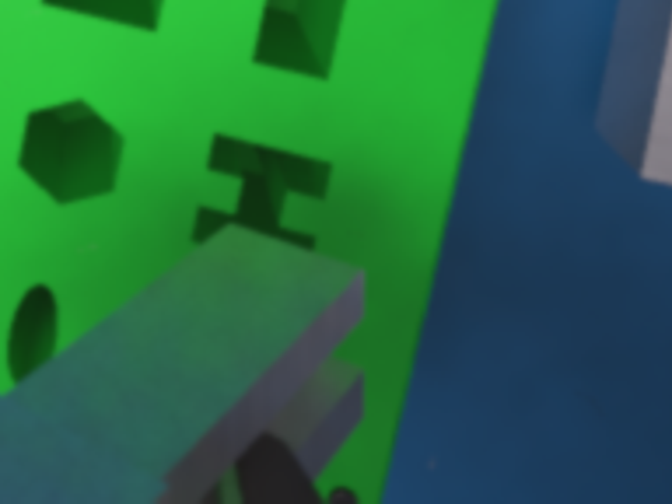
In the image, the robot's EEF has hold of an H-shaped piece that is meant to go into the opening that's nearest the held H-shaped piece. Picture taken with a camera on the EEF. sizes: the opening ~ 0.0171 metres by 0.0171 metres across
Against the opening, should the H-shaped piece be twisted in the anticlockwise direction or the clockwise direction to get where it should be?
clockwise
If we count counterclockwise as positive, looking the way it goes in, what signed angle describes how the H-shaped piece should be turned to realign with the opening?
-12.5°
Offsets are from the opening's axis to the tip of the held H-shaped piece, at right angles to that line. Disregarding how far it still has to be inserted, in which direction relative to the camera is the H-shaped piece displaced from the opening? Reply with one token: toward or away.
toward
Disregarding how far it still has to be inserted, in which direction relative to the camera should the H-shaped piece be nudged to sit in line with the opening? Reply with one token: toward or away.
away
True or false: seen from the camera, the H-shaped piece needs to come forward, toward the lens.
False
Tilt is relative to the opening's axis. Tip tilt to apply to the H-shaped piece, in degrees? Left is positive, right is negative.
+29.7°
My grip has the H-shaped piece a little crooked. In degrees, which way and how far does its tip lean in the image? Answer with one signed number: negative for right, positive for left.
-29.7°
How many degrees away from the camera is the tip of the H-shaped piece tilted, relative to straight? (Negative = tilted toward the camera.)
14.2°
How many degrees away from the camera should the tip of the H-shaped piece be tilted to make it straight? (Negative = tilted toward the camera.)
-14.2°
